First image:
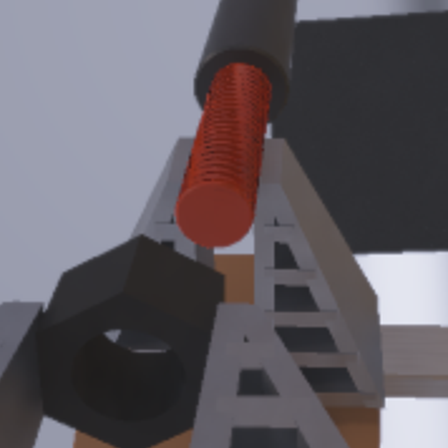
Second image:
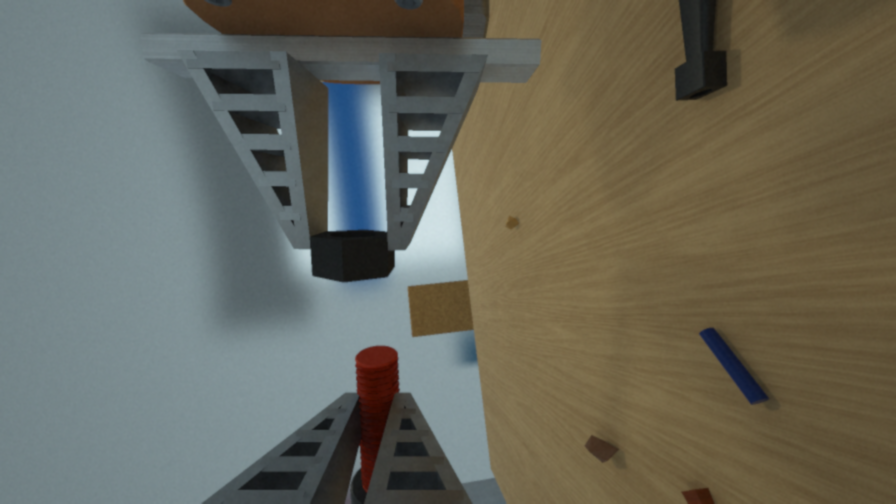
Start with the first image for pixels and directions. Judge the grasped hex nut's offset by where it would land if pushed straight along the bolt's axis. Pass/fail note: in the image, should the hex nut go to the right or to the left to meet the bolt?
To the right
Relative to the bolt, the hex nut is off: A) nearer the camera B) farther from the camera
A
